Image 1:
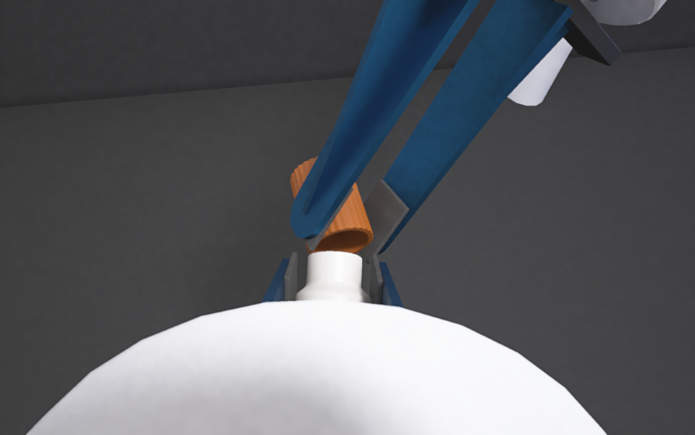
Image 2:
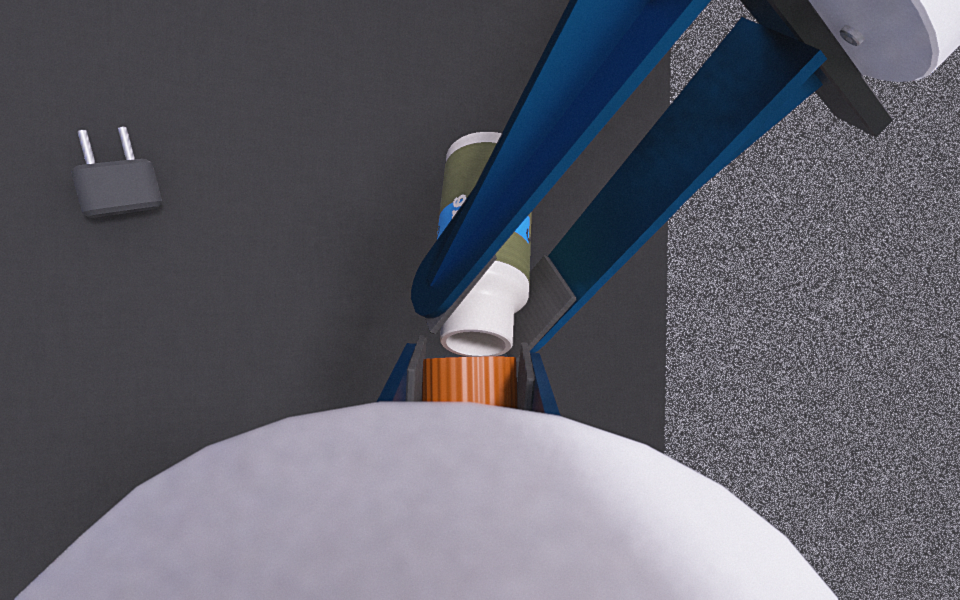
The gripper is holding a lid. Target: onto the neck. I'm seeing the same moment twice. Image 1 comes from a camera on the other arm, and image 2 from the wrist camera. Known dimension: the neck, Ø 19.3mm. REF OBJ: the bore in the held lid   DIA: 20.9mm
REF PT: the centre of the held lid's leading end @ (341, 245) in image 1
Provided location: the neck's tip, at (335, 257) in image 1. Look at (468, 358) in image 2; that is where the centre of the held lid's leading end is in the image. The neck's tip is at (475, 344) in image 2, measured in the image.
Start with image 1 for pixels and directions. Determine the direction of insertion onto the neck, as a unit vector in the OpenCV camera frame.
[-0.04, 0.95, -0.31]
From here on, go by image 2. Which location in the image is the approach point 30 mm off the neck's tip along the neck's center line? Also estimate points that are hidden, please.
(467, 458)
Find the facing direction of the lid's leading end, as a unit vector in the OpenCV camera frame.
[-0.02, -0.99, 0.13]
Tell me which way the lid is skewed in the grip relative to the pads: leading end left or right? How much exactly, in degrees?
left, 6 degrees
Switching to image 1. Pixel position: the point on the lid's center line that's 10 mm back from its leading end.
(334, 221)
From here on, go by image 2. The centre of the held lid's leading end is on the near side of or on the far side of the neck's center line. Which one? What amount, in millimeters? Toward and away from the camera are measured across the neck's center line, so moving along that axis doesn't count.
near side, 1 mm
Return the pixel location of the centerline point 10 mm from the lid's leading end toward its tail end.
(469, 397)
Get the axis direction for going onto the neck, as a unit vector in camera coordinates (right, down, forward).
[0.07, -0.89, 0.46]
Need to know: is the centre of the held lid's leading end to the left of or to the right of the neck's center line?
left
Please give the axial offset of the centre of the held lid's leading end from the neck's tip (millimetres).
5 mm
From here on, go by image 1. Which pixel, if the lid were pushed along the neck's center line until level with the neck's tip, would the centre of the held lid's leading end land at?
(340, 257)
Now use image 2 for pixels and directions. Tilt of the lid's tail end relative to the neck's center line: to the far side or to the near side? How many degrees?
far side, 20 degrees
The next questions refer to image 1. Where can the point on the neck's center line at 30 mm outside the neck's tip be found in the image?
(339, 179)
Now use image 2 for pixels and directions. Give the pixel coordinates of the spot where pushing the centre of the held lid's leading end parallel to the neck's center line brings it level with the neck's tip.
(470, 342)
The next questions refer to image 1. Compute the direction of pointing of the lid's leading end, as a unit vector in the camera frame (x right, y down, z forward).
[0.26, 0.84, -0.48]
